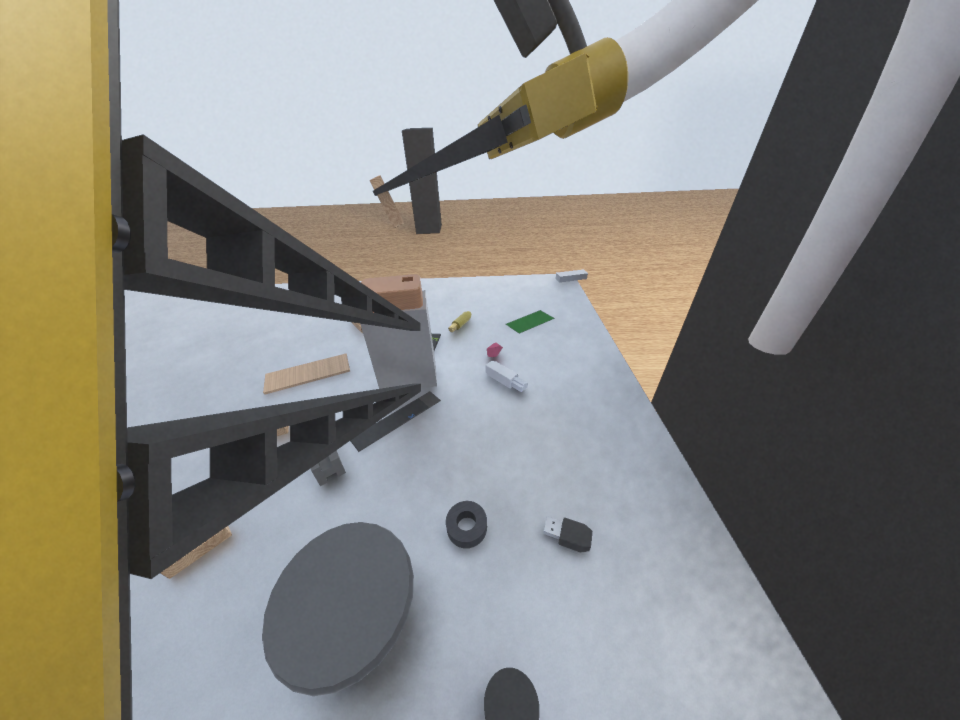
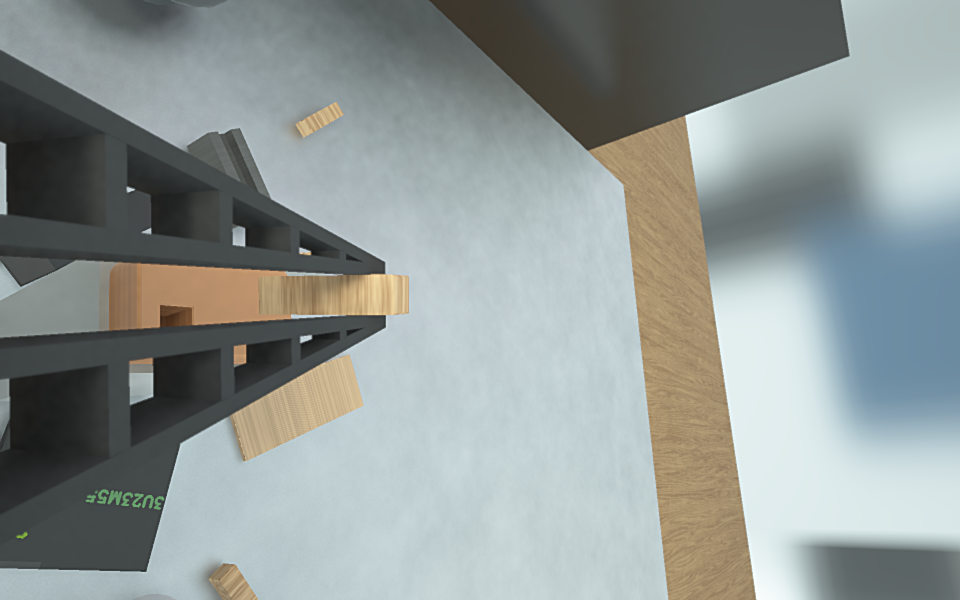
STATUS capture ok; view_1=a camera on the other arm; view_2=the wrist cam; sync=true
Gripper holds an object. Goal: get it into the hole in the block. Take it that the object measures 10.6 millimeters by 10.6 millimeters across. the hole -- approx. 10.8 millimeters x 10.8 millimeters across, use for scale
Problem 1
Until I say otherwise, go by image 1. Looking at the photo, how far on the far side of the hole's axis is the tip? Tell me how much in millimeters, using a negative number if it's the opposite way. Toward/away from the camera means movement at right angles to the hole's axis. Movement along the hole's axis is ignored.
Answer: 1.1

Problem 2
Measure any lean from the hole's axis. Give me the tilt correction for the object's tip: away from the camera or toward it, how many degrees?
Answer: Away from the camera, 11°

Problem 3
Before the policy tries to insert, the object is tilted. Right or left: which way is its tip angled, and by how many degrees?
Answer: Right, 19 degrees

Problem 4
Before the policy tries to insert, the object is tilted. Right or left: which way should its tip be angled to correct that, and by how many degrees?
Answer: Left, 19 degrees

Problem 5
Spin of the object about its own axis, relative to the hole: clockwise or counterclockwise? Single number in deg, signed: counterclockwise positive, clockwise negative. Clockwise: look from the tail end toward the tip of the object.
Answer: 8

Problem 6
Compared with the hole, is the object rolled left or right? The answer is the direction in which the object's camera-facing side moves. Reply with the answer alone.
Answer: Right
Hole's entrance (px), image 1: (407, 279)
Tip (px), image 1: (399, 225)
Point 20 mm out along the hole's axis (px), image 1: (404, 259)
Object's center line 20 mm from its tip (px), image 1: (387, 203)
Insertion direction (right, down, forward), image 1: [0.04, 0.79, 0.61]
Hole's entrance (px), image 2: (177, 321)
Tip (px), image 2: (269, 295)
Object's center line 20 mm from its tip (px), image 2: (331, 295)
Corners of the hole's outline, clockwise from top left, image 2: (160, 304), (192, 307), (193, 338), (161, 336)
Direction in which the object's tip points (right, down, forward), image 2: [-0.96, 0.00, 0.27]
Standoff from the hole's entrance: 51.3 mm
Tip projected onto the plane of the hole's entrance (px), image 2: (176, 324)
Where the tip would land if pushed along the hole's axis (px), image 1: (408, 278)
